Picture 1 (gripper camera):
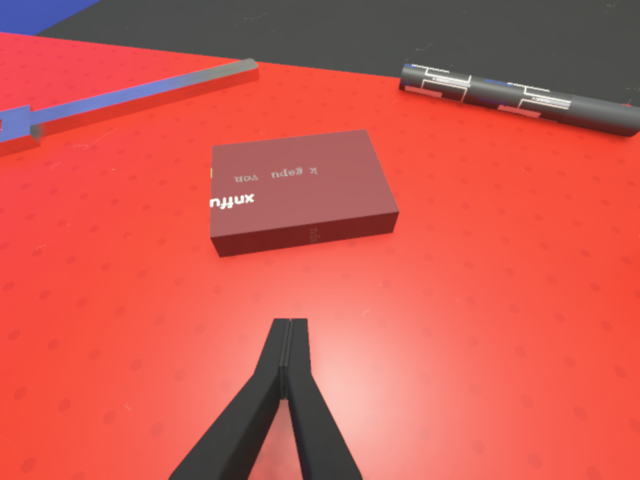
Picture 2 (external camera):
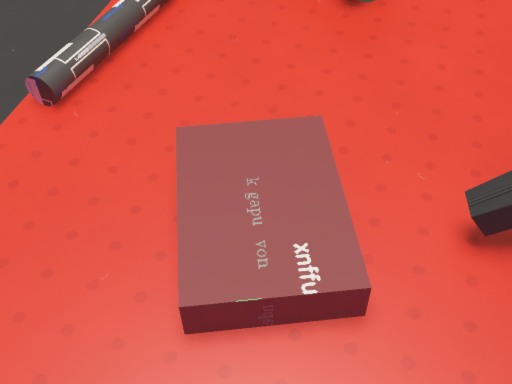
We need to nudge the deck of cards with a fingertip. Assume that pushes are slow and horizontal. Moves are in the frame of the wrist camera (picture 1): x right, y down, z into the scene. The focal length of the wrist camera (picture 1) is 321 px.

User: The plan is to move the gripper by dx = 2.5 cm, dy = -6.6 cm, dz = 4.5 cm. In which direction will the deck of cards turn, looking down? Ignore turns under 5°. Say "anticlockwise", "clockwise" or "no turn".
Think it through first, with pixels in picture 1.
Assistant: The push goes from [291, 333] to [350, 173].
In picture 1, it goes mostly up.
The center of mass is at [299, 187]. Projected to the push's height, it's at [298, 182].
The push's line passes right of the center of mass.
Pushing up, right of the center of mass, turns it counterclockwise.
Answer: anticlockwise
